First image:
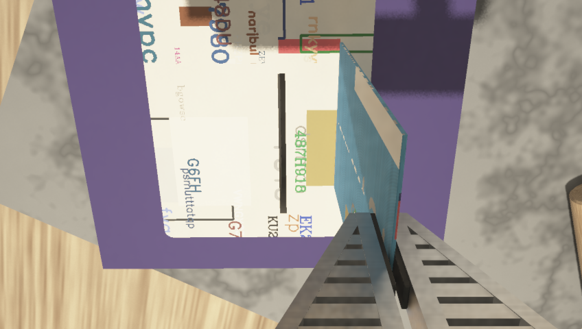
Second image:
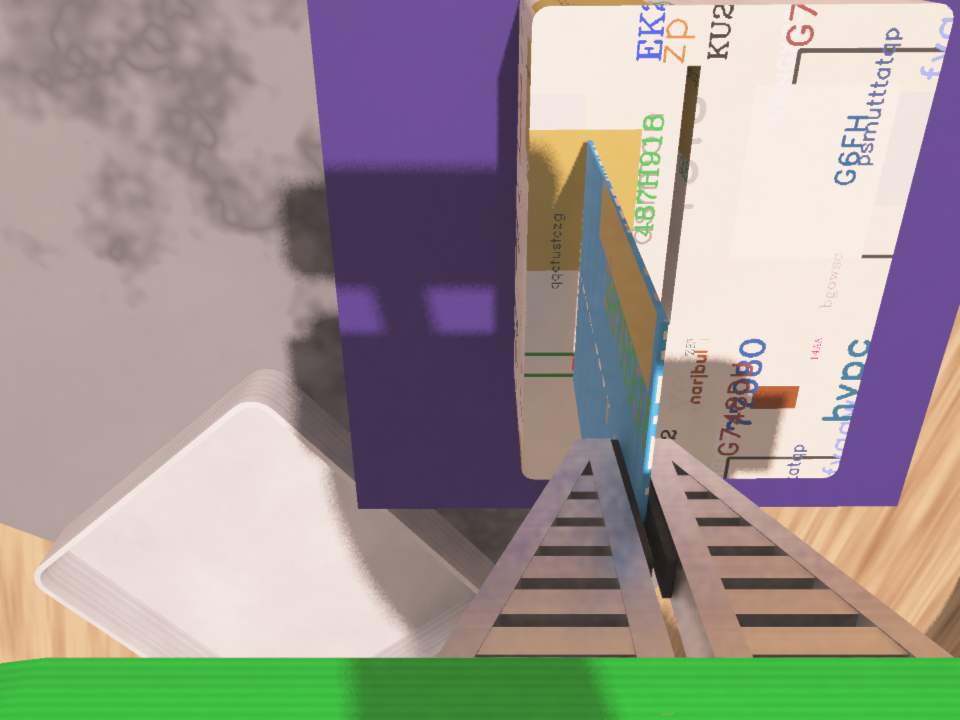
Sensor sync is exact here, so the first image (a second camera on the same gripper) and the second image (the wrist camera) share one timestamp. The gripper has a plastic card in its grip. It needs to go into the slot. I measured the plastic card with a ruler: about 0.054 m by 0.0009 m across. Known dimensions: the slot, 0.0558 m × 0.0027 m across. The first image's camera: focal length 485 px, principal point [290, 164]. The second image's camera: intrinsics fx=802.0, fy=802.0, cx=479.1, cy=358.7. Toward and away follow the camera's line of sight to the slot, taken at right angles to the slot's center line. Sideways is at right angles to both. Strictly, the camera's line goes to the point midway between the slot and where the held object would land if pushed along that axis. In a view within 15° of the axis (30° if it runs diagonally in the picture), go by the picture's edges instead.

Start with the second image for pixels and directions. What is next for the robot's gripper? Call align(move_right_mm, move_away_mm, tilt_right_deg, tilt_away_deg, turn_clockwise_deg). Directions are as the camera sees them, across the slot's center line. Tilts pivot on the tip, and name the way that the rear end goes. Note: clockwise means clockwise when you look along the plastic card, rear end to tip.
align(23.4, -1.6, 1, 2, 0)
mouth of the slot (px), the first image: [282, 147]
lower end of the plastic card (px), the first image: [337, 119]
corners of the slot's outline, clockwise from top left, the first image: [277, 73], [285, 73], [286, 213], [279, 213]
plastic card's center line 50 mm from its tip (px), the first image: [361, 182]
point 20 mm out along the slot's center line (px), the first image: [281, 169]
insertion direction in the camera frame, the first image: [0.00, -0.39, 0.92]
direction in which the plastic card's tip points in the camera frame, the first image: [-0.03, -0.41, 0.91]
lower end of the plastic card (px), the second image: [581, 268]
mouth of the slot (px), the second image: [678, 205]
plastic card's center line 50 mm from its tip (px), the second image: [607, 382]
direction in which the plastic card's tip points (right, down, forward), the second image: [0.03, -0.46, 0.89]
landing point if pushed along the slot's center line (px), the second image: [579, 261]
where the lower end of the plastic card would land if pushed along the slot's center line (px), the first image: [336, 115]
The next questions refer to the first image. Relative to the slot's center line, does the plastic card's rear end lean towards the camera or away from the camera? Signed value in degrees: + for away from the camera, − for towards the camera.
2
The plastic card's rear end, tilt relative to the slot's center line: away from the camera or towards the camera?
away
